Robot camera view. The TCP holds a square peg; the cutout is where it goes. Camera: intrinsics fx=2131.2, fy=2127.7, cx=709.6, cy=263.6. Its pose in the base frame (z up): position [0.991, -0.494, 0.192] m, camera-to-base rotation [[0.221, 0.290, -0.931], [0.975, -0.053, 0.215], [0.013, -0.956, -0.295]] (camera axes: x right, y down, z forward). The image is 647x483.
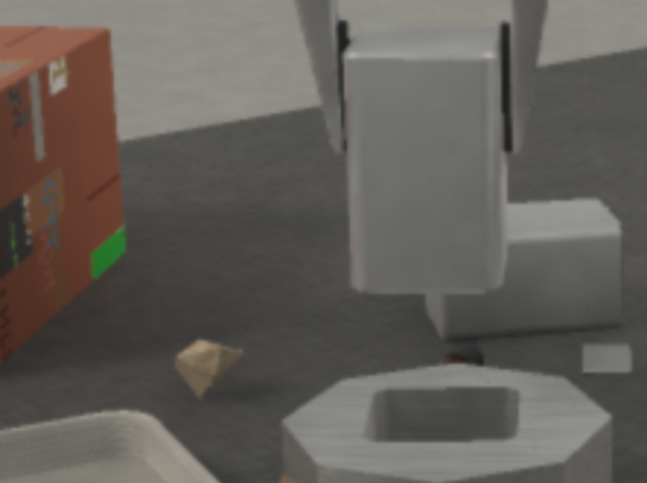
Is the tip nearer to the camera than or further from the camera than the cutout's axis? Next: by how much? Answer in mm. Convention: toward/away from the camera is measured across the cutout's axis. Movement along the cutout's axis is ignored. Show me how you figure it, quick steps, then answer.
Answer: Tip at (431, 272), cutout at (443, 413)
Gap along the axis ≈ 37.4 mm
Pushed straight in, it lands at (435, 411)
Its miss has a component of 2.8 px further from the camera
Scale that way ≈ 1.4 px/mm
Offset = 2.8 / 1.4 = 2.0 mm
Answer: 2.0 mm further

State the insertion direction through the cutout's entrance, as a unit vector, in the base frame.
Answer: [0.00, 0.00, -1.00]

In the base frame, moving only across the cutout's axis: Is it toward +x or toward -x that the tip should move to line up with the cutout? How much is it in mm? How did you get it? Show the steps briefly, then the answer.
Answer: Move to the right ≈ 2.0 mm, along [0.09, 1.00, 0.00]
Move further from the camera ≈ -2.0 mm, along [-1.00, 0.09, 0.00]
x: 2.0 × 0.09 + -2.0 × -1.0 = 2.2 mm
Answer: 2.2 mm +x

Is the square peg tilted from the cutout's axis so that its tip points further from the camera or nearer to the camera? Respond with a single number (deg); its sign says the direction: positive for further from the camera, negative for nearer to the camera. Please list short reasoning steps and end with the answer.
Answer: If it were straight, the square peg would be seen about 73° from end-on
It's seen about 73° from end-on
Its top leans 73 - 73 = 0°
Answer: 0

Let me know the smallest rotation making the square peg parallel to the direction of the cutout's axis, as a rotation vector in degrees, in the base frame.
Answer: [0, 0, 0]

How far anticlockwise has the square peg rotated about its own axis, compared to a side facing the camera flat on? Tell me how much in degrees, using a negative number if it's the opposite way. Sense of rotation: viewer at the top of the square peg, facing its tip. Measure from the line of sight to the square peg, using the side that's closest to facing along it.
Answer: -5

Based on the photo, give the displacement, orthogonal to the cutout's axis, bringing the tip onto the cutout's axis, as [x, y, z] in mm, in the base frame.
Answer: [2.2, 1.8, 0.0]
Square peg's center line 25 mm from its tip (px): (429, 176)
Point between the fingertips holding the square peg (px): (428, 149)
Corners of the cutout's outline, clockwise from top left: (374, 388), (520, 386), (517, 441), (361, 442)
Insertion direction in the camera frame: [-0.01, 0.96, 0.29]
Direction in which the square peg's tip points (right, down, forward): [-0.01, 0.96, 0.29]
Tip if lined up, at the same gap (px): (440, 274)
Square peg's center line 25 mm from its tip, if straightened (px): (429, 176)
